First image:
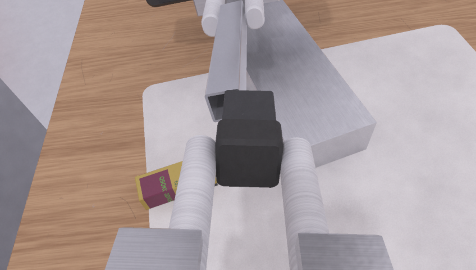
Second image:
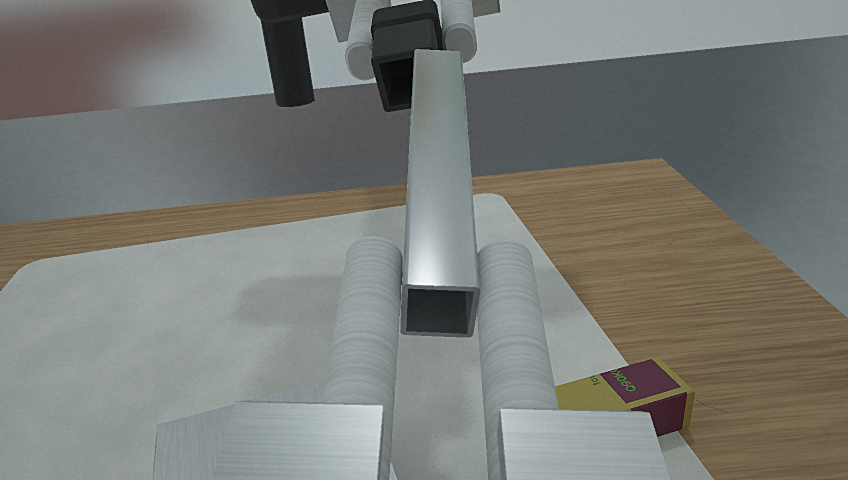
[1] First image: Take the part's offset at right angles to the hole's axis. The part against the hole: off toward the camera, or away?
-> toward the camera
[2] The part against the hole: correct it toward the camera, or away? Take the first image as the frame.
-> away
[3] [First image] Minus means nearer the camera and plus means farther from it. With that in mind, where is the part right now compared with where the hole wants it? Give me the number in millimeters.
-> -1 mm
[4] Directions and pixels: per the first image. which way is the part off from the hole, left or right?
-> left
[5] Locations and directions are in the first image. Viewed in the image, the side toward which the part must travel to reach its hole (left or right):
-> Right
